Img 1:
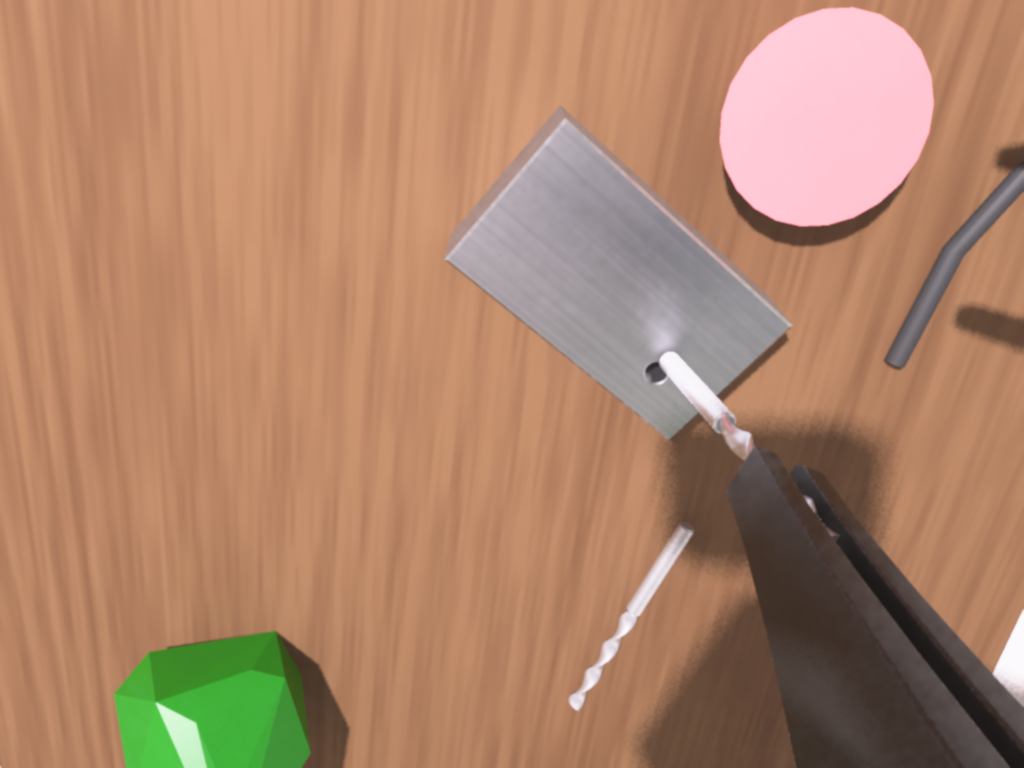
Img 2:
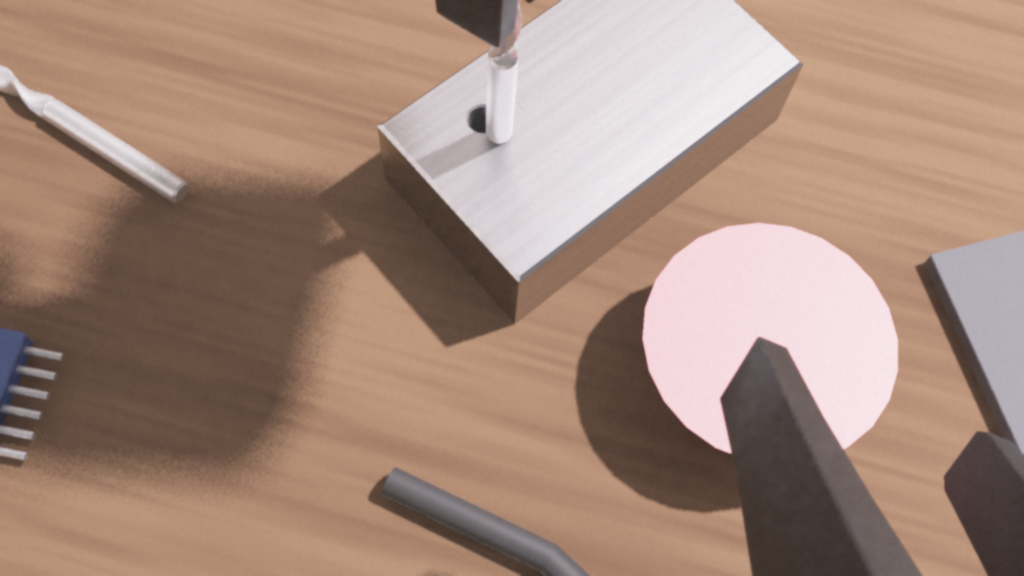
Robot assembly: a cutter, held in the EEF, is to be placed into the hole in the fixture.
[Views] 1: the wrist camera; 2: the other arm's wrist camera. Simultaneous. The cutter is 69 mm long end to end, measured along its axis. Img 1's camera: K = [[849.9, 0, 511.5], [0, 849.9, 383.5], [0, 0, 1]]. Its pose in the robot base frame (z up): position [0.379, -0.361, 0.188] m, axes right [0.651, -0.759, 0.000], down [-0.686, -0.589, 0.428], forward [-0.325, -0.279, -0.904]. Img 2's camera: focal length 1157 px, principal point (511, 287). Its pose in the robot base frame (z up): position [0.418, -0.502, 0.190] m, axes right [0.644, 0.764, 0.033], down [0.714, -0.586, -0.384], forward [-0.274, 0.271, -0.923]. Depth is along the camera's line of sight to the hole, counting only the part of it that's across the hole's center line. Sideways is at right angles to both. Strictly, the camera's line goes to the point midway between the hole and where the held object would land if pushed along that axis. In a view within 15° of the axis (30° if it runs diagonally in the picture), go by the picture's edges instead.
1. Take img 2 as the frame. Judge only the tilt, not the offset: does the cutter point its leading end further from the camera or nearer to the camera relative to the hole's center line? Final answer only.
further
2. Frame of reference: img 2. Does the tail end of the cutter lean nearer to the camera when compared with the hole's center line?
yes
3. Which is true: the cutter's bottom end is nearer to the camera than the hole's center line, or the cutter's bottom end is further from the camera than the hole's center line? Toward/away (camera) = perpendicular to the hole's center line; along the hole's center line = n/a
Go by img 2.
nearer
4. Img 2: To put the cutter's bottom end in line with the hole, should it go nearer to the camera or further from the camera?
further
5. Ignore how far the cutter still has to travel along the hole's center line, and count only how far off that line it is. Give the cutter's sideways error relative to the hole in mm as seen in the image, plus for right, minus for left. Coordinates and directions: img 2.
+3 mm
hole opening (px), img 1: (656, 372)
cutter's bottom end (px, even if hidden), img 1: (668, 360)
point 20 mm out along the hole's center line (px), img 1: (672, 415)
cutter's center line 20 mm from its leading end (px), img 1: (702, 398)
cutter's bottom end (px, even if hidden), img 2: (499, 131)
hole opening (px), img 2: (482, 118)
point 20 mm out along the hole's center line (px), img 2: (484, 51)
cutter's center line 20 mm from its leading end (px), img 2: (501, 85)
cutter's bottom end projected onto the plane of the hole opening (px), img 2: (498, 133)
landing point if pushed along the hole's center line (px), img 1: (668, 359)
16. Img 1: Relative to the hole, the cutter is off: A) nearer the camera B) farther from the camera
A
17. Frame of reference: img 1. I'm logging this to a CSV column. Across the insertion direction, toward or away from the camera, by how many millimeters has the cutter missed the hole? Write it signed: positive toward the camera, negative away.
2
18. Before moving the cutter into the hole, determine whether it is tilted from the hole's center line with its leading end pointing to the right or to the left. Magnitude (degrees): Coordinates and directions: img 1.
left, 9°
